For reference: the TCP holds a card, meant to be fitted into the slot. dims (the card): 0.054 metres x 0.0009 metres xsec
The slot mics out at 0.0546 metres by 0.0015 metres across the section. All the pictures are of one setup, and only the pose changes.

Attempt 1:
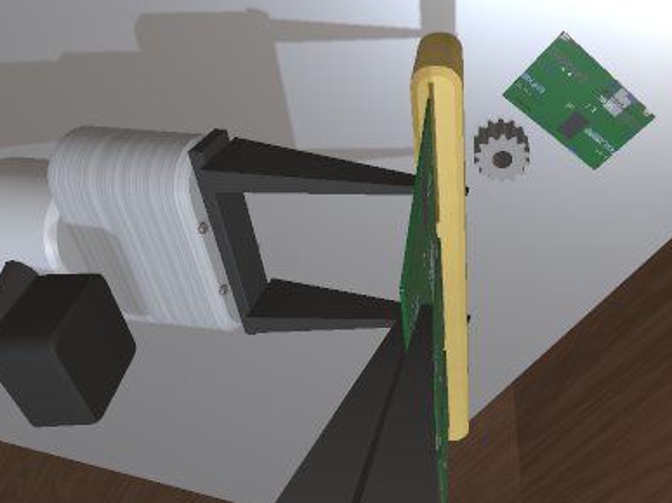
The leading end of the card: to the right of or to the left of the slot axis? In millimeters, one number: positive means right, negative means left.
0.0

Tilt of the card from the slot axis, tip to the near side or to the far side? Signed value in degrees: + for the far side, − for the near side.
0

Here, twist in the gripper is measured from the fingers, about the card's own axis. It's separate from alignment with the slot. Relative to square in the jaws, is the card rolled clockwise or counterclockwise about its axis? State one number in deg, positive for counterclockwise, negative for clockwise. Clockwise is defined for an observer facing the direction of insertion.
0

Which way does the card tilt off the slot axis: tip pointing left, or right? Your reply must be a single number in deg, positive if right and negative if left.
0
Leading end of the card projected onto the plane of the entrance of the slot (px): (434, 158)

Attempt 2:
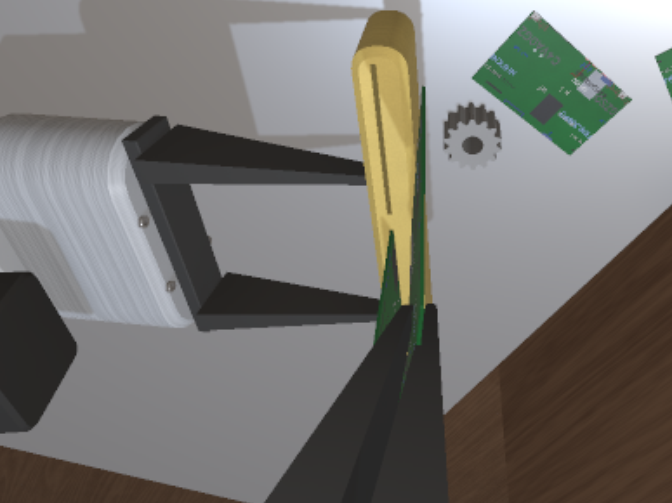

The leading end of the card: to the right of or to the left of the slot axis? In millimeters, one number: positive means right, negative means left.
12.0

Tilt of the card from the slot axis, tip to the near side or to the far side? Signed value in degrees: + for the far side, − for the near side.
-3

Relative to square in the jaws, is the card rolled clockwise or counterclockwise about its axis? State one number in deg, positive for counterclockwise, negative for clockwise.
-7

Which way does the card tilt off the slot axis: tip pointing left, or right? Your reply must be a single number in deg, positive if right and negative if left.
-3
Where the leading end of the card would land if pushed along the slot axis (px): (418, 157)

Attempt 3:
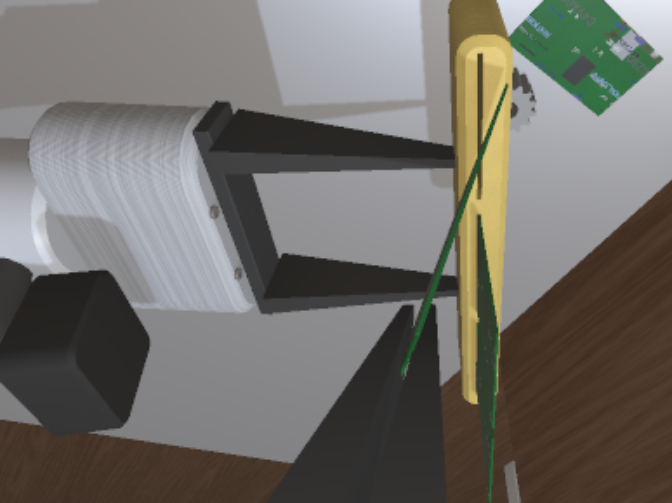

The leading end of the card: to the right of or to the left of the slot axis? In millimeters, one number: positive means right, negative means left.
-0.7

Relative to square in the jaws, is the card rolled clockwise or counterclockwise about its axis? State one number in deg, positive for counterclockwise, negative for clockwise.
-17

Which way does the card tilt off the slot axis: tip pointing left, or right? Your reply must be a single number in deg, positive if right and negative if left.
19
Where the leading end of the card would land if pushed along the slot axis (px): (479, 144)

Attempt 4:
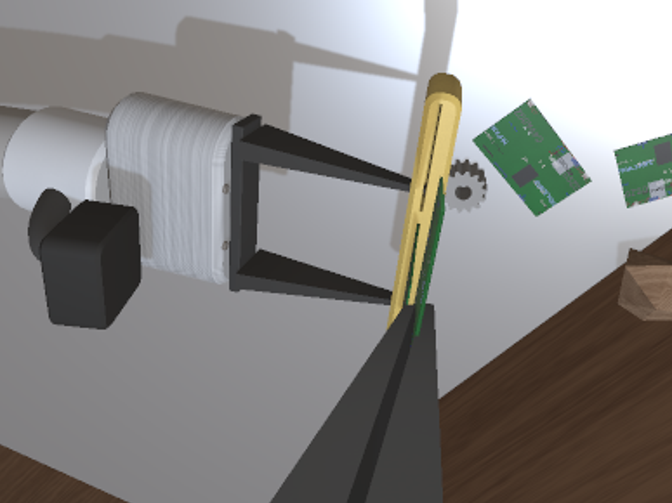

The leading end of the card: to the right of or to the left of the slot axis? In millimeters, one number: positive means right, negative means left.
2.1

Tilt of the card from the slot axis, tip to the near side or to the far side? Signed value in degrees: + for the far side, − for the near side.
20

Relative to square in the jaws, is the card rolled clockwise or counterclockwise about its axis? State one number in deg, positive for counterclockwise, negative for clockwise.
-13
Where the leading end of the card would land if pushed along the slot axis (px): (434, 164)

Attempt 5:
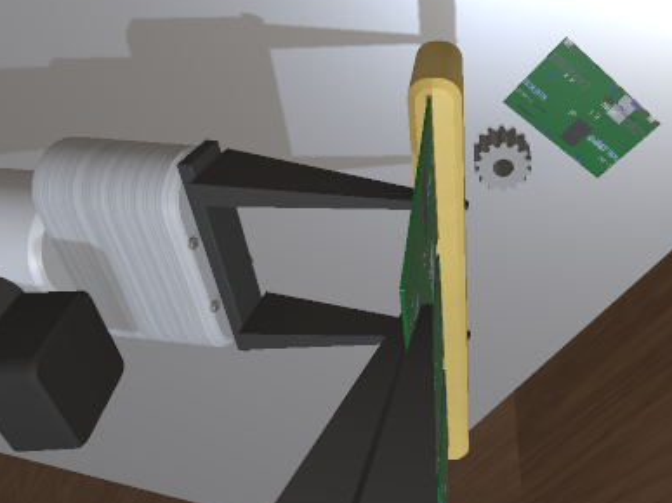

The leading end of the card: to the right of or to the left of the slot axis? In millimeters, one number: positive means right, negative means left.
0.0

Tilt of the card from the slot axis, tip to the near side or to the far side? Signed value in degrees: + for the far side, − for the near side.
0

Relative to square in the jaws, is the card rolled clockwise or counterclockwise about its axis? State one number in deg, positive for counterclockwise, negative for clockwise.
0

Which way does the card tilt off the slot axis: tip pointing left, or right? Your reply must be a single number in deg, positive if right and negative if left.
0
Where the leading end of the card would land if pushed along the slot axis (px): (432, 173)

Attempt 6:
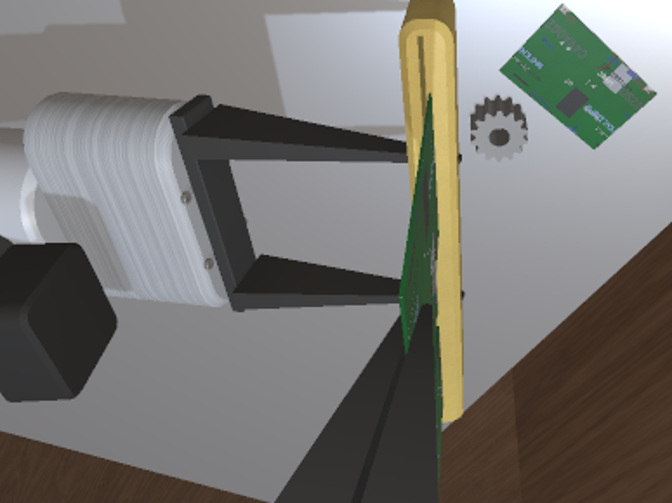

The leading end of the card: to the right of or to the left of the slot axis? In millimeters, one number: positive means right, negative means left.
5.0

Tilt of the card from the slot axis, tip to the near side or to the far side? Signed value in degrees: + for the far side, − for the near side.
-2

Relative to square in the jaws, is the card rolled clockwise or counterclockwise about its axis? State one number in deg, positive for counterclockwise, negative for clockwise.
0

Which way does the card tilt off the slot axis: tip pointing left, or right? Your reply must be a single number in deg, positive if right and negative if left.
0
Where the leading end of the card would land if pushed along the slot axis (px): (435, 154)
